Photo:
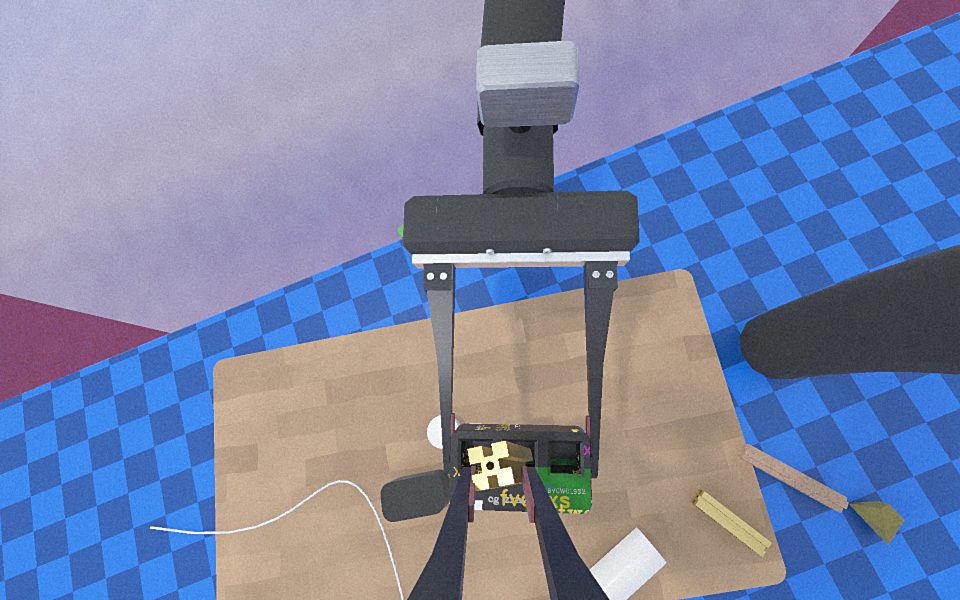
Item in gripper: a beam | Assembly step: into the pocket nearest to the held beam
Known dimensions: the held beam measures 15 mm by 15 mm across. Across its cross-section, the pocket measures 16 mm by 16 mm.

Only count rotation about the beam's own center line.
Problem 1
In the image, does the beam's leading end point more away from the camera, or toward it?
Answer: away
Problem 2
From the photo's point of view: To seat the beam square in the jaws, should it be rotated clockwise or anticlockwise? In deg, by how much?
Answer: 11 deg clockwise
